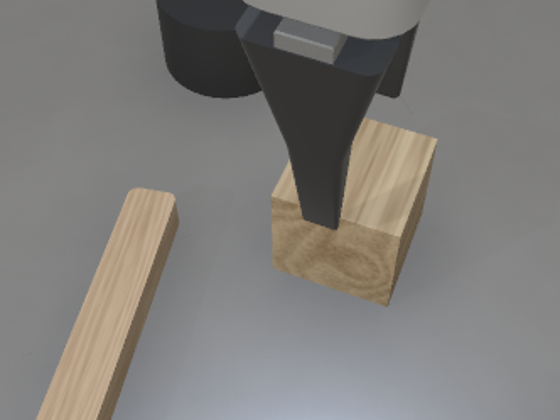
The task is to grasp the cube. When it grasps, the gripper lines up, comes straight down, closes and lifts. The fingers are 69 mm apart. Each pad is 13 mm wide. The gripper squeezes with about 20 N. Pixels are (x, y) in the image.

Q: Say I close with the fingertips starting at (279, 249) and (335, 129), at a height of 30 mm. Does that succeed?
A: Yes
